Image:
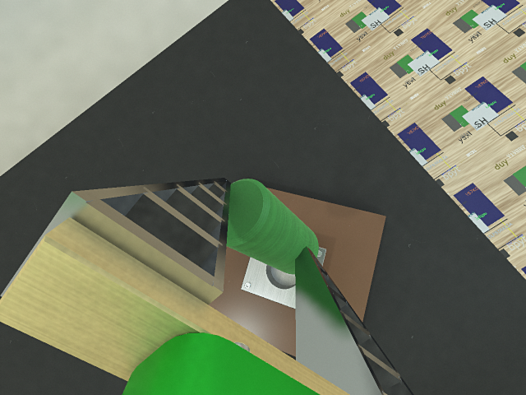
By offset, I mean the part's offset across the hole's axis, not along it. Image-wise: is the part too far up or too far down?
Too far up
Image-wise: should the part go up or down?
Down
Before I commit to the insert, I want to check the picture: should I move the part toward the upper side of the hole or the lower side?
Move it toward the lower side in the picture.
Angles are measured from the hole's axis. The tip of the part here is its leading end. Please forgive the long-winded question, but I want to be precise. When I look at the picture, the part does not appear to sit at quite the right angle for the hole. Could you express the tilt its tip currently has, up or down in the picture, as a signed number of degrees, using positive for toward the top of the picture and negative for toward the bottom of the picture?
-15°
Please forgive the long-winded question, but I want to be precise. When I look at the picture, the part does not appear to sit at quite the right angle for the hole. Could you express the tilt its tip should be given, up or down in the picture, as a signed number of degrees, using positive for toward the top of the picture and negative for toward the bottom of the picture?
+15°
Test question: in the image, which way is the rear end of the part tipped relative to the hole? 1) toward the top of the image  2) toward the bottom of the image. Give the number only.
1
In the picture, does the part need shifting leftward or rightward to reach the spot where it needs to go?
It needs shifting leftward.
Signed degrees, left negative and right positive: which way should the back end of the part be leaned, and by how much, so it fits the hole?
+16°
